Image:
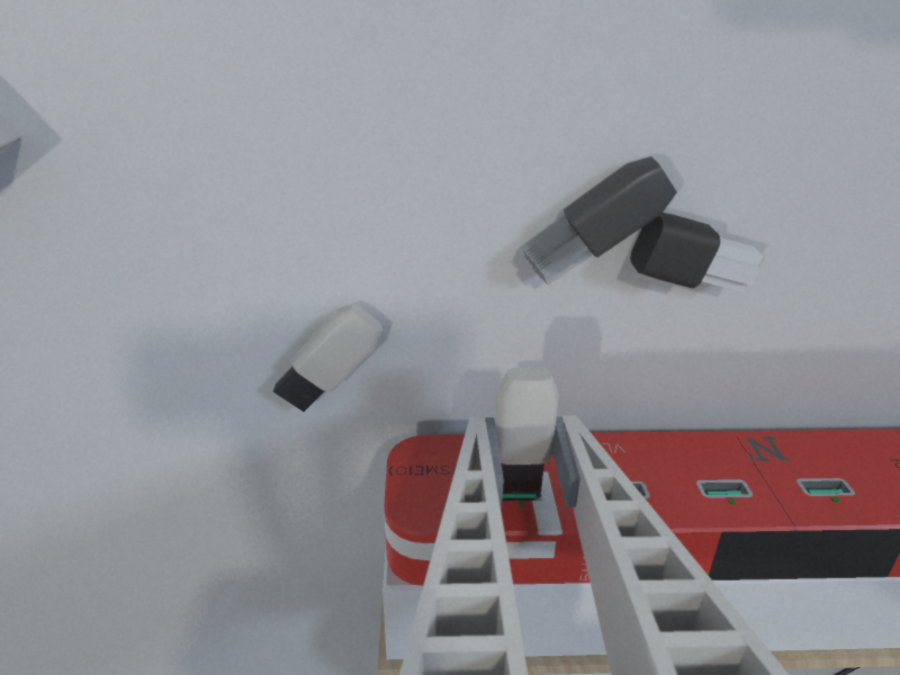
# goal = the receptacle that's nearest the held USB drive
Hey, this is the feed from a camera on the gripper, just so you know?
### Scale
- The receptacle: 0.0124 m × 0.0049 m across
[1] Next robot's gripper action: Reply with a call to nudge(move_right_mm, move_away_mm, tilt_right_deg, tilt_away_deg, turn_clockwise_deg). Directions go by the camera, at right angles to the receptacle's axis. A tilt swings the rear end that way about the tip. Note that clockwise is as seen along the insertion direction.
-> nudge(0.0, -0.1, 0, 0, 0)
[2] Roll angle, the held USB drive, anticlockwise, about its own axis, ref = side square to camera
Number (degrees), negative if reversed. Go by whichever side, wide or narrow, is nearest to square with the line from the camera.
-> 11
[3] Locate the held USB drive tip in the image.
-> [519, 487]
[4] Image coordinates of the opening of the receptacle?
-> [519, 491]
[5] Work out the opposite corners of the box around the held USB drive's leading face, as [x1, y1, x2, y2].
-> [497, 481, 541, 493]
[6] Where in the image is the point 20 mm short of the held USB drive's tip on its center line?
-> [524, 431]
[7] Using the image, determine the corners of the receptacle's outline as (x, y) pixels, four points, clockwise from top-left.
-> [496, 486], [539, 485], [542, 497], [498, 498]
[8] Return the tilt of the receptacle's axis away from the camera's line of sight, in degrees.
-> 47
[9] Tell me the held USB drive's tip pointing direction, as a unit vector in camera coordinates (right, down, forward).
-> [-0.01, 0.87, 0.50]
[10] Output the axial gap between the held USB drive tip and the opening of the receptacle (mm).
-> 1.6
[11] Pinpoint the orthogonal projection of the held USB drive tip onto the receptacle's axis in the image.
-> [519, 487]
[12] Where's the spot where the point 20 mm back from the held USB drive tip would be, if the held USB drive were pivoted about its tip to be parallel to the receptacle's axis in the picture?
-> [524, 431]
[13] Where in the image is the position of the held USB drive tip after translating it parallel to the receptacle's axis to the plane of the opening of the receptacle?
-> [518, 491]
